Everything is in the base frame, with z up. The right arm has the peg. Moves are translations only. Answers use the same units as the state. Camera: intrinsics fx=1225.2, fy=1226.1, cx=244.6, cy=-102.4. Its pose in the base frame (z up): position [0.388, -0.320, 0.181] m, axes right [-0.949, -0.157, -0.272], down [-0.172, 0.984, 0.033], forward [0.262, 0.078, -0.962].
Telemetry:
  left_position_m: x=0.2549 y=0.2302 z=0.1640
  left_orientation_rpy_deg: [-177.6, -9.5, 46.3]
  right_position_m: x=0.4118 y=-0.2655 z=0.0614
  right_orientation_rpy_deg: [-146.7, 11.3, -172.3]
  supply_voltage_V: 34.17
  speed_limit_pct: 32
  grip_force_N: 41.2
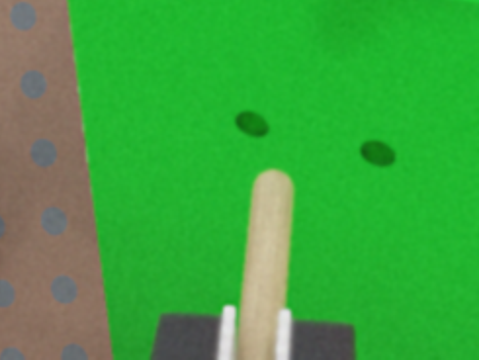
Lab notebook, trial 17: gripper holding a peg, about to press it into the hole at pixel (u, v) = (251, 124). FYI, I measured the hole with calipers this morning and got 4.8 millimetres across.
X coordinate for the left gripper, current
0.2549 m
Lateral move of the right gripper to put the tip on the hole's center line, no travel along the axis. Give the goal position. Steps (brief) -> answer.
Now at x=0.4118 y=-0.2655 z=0.0614
Move by x=0.0072 y=0.0057 z=-0.0036
x: 0.4118 + 0.0072 = 0.4190
y: -0.2655 + 0.0057 = -0.2598
z: 0.0614 - 0.0036 = 0.0578
Answer: x=0.4190 y=-0.2598 z=0.0578
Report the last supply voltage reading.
34.17 V
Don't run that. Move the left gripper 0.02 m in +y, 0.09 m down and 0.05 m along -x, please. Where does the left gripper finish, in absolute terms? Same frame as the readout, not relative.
x=0.2049 y=0.2502 z=0.0740
